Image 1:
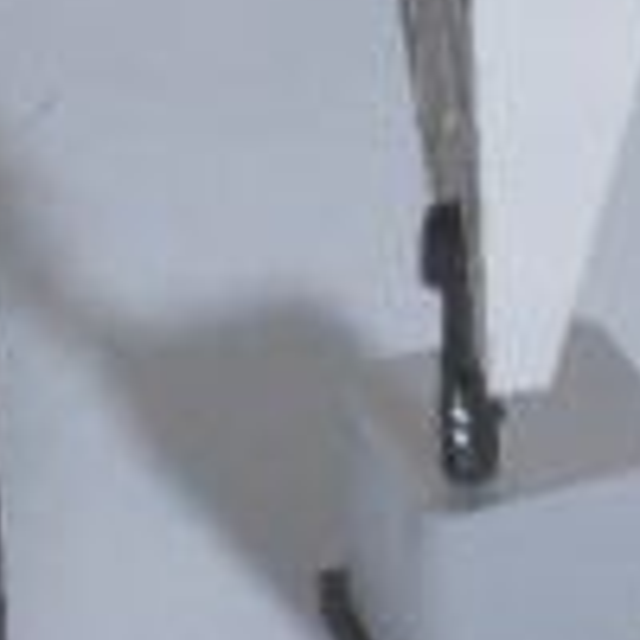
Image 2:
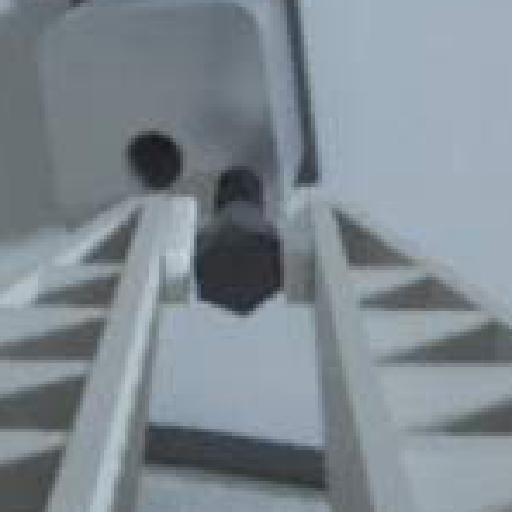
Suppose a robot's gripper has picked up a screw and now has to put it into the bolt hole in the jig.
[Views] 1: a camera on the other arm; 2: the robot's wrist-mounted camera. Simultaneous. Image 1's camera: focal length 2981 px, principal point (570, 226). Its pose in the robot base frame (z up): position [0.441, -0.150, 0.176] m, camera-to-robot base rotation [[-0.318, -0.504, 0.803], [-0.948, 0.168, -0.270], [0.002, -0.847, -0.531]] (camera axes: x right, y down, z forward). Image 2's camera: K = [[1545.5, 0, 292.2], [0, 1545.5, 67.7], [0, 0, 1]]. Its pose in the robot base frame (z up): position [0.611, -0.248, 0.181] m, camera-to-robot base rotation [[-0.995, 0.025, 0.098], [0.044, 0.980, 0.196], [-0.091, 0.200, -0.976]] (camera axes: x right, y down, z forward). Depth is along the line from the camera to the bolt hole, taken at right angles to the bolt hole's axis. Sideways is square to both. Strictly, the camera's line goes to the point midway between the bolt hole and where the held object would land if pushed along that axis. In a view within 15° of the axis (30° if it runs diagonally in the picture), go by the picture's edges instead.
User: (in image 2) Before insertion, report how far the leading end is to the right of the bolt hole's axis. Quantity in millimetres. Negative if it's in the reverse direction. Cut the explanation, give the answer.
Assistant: 9.1
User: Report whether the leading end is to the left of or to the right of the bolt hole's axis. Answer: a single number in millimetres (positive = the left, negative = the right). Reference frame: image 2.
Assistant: -9.1
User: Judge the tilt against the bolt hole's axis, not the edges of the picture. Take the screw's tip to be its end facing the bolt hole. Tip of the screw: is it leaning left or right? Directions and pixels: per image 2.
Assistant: Left.
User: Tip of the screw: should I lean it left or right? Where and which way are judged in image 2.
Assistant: Right.
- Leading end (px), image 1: (469, 466)
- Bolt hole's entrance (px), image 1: (468, 413)
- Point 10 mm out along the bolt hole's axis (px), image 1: (466, 315)
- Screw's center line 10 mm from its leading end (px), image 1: (470, 376)
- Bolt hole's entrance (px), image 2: (153, 161)
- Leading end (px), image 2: (239, 188)
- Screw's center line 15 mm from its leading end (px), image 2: (238, 233)
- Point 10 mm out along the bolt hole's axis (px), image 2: (135, 187)
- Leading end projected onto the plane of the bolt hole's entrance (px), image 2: (240, 184)
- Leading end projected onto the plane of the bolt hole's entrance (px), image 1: (469, 479)
